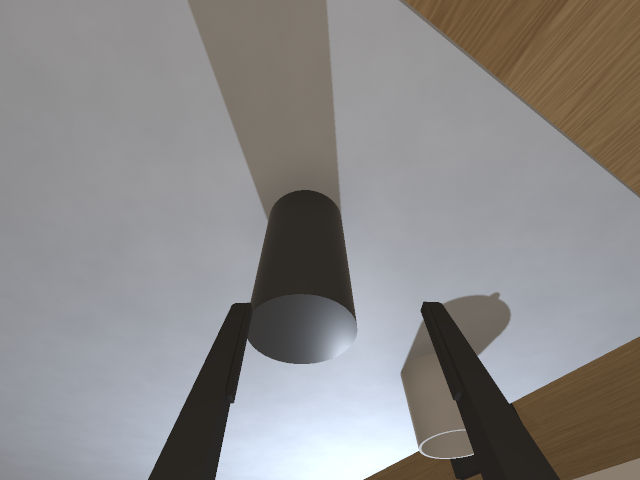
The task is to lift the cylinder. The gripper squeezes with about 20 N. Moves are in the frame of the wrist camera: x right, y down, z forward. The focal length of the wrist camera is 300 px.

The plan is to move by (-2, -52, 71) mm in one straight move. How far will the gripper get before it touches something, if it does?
All the way
